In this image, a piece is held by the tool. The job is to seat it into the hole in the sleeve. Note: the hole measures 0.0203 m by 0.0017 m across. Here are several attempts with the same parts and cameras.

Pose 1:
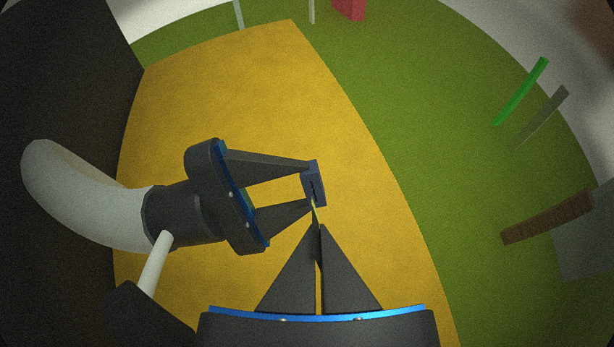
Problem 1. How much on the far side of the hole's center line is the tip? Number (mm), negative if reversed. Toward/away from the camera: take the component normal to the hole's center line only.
5
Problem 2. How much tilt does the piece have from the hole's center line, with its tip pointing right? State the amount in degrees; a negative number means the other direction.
1

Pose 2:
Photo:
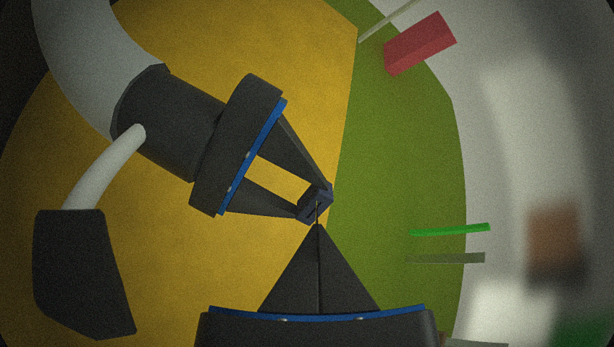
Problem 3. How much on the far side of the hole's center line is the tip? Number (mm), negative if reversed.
-3
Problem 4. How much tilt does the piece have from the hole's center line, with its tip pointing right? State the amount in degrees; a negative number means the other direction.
-2

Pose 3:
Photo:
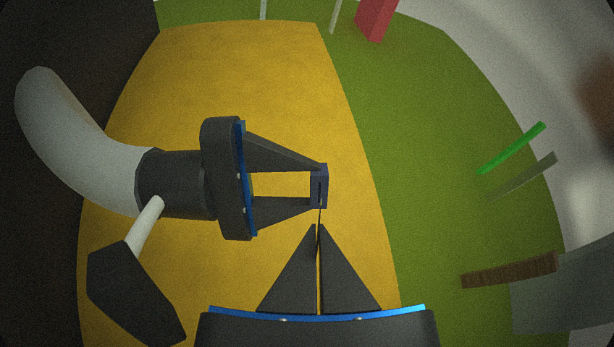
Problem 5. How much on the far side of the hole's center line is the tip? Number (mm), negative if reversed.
4
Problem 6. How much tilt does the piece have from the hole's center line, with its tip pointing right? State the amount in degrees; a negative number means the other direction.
4

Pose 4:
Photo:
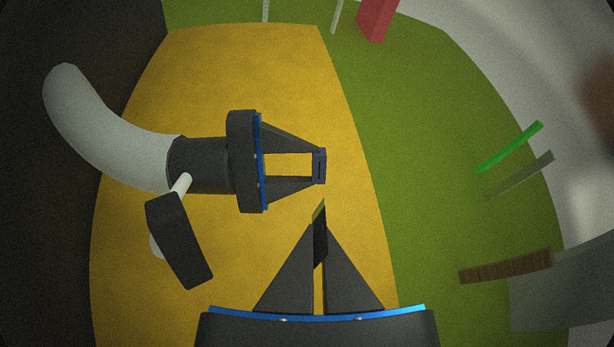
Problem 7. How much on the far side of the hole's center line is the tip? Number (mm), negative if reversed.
-4
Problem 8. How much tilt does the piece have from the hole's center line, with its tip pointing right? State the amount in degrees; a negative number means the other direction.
0

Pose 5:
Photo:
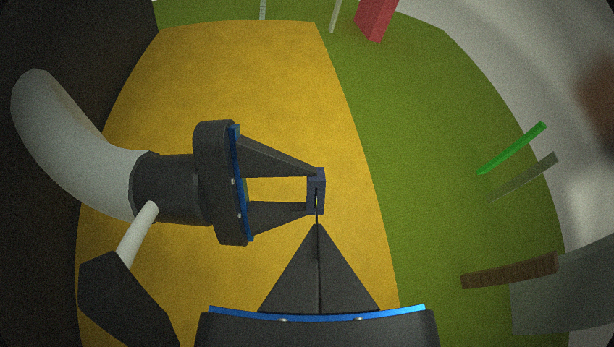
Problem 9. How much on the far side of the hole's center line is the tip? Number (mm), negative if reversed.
0
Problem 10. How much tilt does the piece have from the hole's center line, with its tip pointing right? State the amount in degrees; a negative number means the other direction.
0

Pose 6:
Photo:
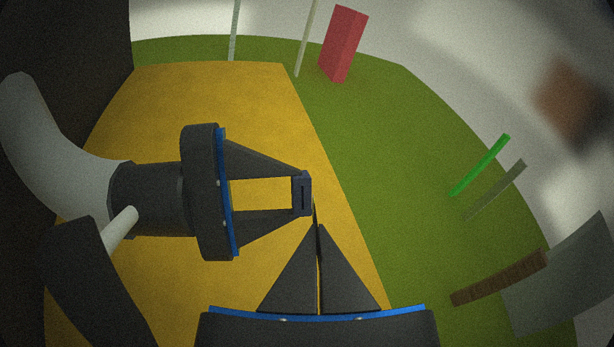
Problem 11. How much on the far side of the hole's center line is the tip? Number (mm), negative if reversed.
2
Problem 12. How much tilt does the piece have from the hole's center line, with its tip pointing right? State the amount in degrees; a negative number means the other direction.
10
